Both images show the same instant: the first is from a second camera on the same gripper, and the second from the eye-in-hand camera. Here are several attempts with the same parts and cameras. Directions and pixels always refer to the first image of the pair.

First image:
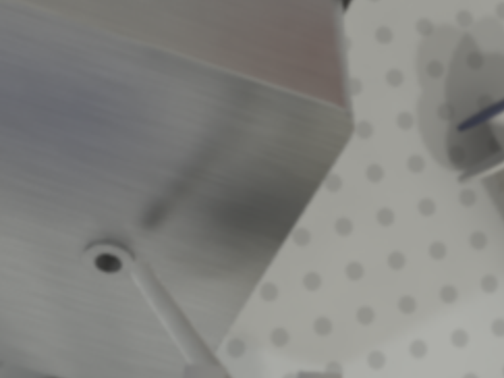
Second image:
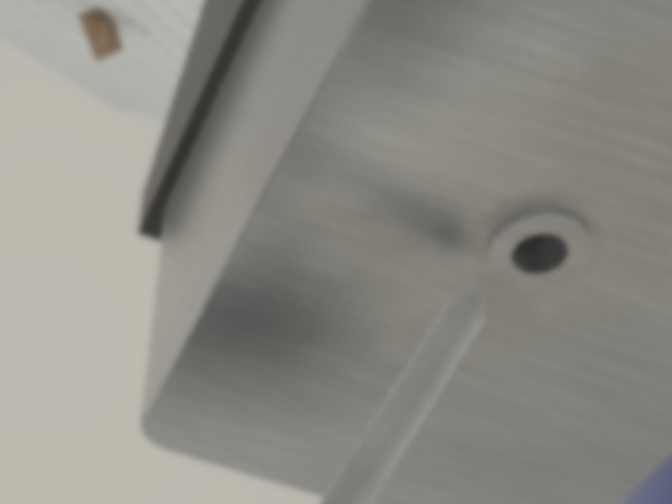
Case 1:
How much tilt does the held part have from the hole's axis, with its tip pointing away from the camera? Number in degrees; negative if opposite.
21
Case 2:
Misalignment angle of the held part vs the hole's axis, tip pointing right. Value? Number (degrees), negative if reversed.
-25
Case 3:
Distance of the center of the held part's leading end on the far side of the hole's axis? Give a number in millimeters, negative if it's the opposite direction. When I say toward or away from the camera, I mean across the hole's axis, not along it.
-5.4
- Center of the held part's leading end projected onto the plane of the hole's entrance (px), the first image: (138, 252)
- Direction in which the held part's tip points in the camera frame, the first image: [-0.33, -0.45, 0.83]

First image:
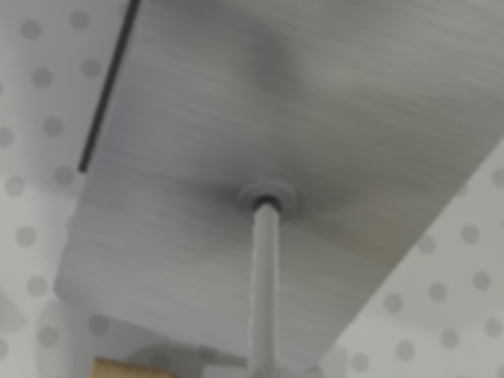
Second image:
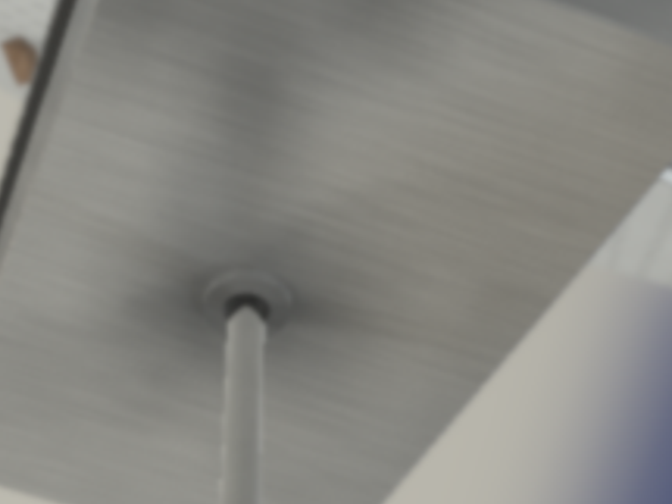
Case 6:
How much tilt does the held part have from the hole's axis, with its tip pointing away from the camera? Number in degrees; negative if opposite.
0
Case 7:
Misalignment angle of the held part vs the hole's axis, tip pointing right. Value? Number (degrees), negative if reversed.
0
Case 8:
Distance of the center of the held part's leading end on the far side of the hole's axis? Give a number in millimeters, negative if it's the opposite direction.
0.0
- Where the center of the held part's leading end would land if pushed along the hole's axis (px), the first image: (267, 206)
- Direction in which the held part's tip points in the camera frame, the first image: [0.15, -0.69, 0.71]

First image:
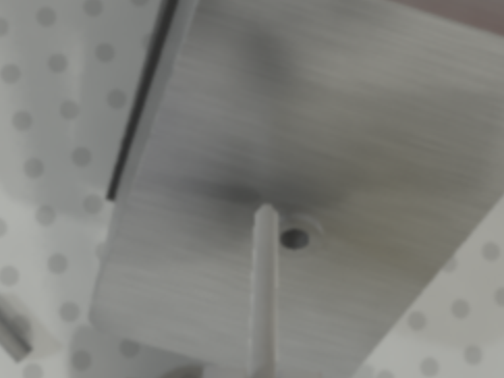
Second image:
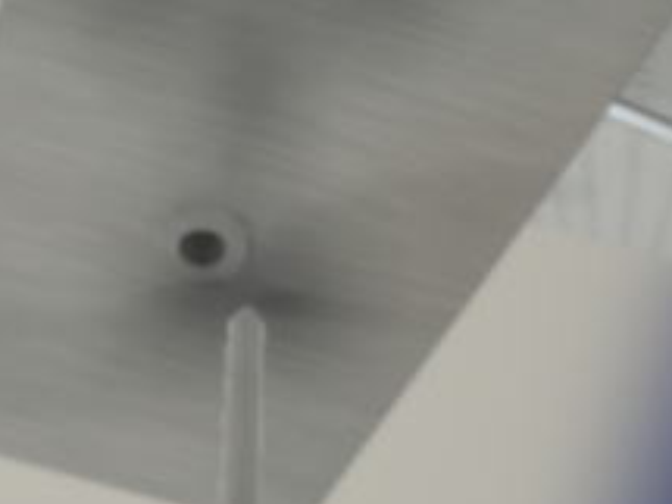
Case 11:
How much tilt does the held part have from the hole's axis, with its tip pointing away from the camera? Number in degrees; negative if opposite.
0
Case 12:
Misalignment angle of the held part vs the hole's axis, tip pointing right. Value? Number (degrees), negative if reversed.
0
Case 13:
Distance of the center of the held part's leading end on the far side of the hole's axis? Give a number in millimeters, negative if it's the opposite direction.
-10.2
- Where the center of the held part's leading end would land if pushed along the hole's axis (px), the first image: (267, 203)
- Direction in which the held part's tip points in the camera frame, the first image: [0.15, -0.69, 0.71]

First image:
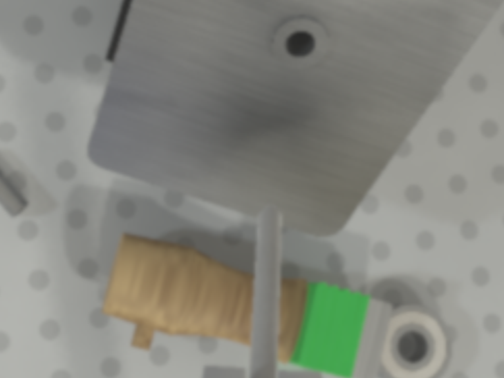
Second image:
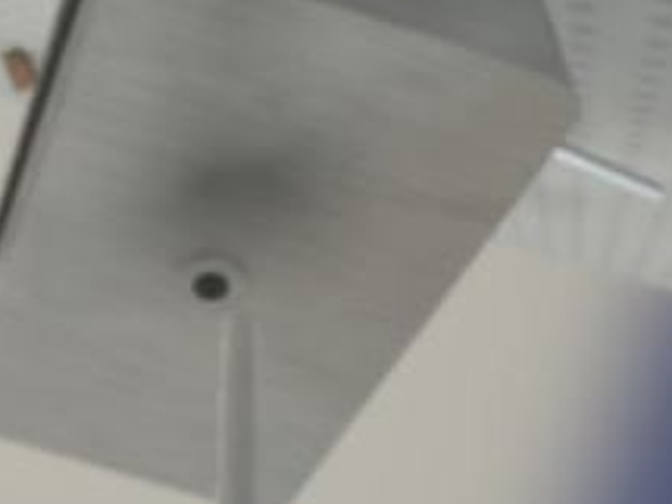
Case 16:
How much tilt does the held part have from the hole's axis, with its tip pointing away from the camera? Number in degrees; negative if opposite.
0
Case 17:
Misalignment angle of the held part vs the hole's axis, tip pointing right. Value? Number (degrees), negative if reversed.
0
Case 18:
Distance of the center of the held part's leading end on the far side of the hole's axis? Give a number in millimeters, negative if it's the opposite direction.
20.5
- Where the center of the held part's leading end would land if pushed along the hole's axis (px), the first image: (273, 123)
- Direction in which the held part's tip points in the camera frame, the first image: [0.16, -0.69, 0.70]
